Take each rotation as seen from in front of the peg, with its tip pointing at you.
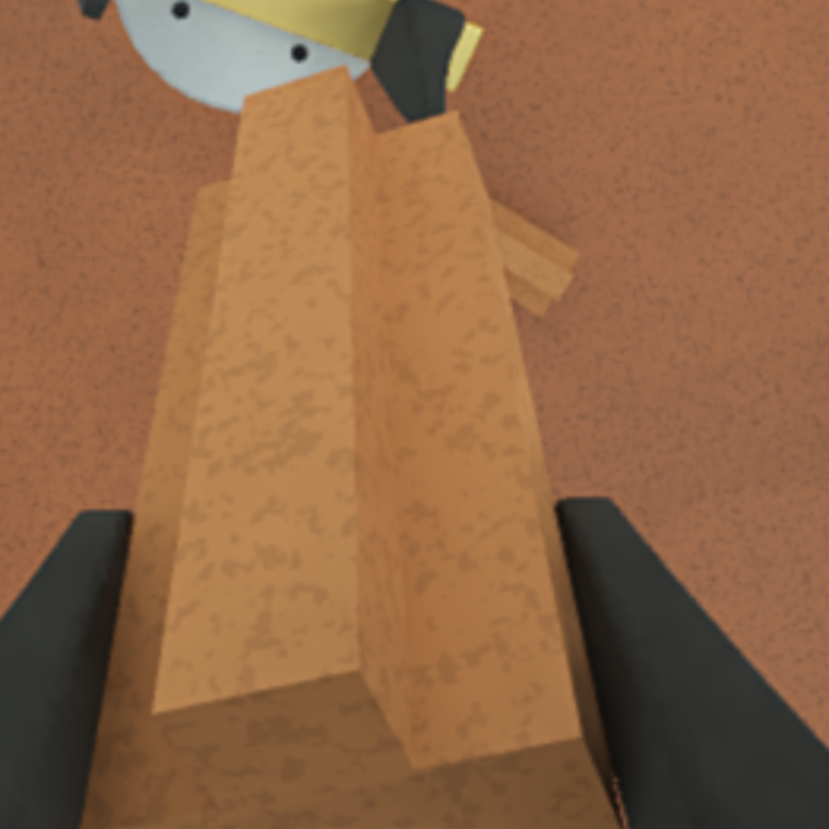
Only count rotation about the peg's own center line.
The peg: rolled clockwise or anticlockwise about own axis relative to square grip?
clockwise
